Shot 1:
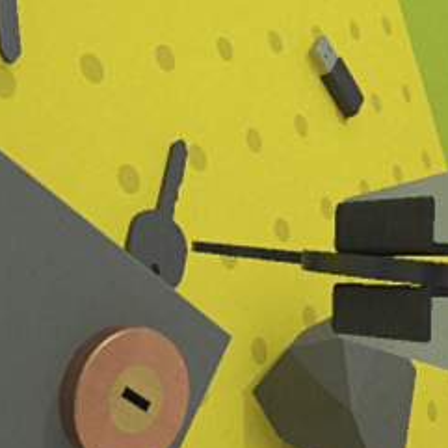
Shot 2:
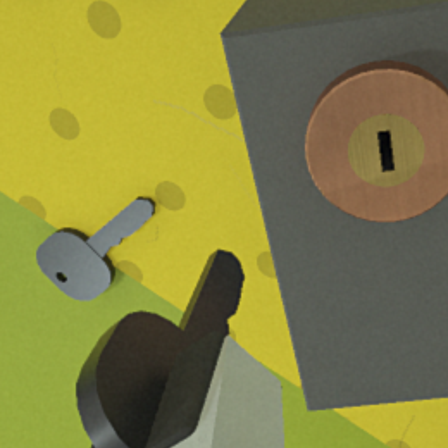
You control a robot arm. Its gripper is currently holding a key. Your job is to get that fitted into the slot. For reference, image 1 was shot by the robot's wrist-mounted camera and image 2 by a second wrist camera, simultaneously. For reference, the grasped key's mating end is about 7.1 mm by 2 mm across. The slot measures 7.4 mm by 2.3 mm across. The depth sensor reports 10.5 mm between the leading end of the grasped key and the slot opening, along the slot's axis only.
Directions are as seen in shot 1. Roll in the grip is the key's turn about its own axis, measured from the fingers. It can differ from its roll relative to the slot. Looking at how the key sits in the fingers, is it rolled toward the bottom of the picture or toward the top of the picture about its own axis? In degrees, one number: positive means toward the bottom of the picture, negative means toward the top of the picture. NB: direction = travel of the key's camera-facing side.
0

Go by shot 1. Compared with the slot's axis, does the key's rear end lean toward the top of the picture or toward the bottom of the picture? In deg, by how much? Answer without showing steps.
3° down

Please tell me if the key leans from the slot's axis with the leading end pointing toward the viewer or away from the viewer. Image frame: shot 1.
Toward

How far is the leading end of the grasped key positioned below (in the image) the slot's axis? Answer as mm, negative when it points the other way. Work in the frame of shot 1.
-30.1

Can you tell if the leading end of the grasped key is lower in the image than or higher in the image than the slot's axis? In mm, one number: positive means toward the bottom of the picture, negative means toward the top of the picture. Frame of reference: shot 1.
-30.1

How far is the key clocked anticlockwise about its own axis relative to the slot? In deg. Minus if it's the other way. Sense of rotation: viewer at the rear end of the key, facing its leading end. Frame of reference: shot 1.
30

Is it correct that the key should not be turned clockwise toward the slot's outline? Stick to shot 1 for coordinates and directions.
No
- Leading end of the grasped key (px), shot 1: [195, 246]
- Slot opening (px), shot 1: [136, 399]
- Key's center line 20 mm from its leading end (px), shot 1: [280, 255]
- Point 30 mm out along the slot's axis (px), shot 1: [247, 432]
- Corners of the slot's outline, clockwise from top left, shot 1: [125, 385], [151, 402], [146, 412], [120, 396]
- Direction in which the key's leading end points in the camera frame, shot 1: [-0.65, -0.09, 0.76]
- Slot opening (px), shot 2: [386, 151]
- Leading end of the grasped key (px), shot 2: [231, 259]
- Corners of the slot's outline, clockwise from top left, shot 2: [376, 131], [390, 129], [395, 170], [381, 172]
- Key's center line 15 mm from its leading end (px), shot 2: [215, 303]
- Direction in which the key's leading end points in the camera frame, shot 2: [0.00, -0.45, 0.89]
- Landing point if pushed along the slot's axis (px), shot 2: [241, 230]
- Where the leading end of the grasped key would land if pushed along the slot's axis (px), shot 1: [159, 245]
